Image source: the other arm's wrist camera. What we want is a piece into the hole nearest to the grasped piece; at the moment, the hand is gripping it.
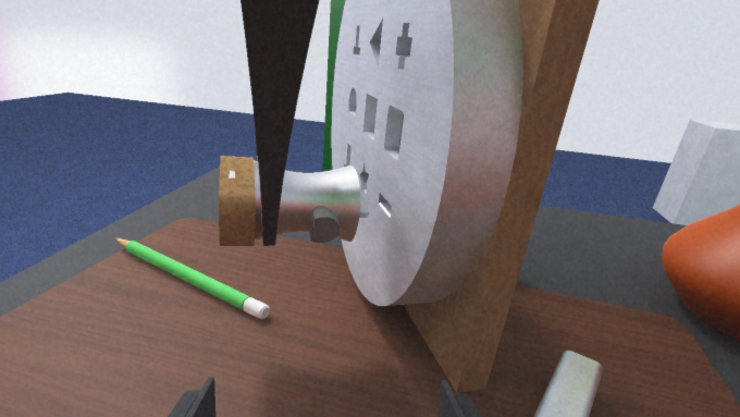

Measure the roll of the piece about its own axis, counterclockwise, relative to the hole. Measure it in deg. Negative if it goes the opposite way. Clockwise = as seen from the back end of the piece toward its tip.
-18
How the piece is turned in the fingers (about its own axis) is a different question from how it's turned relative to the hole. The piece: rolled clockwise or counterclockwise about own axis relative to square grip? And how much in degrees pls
4° counterclockwise
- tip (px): (365,204)
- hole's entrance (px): (384,204)
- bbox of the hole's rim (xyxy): [378, 194, 390, 215]
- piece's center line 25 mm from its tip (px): (306,202)
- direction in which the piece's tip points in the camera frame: [0.97, 0.00, 0.25]
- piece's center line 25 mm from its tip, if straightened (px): (306,205)
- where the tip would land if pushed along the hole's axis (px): (386,204)
